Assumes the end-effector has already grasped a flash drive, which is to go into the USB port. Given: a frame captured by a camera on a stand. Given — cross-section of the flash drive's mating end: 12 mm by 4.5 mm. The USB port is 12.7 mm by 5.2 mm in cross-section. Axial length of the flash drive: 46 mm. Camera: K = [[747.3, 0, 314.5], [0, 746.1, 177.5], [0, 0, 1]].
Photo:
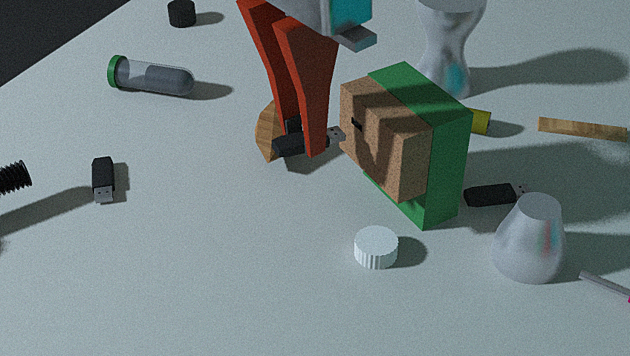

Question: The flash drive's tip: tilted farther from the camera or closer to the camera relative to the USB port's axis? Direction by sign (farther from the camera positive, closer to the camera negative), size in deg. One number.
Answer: -2
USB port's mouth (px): (356, 124)
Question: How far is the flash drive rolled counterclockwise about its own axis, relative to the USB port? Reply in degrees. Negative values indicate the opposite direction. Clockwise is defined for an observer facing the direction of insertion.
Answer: 2
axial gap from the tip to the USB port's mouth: 13.2 mm
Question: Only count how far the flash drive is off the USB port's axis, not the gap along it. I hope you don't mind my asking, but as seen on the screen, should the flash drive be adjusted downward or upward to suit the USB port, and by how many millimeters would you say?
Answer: Upward, 1.9 mm
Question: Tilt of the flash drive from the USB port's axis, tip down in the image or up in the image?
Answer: down
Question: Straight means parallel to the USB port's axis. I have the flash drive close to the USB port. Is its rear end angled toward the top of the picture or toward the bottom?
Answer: Top
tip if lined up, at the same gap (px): (339, 130)
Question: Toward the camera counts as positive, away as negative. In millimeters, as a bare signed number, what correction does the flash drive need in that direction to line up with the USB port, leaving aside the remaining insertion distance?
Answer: -2.2
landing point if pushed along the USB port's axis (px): (359, 126)
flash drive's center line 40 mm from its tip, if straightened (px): (286, 152)
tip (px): (341, 132)
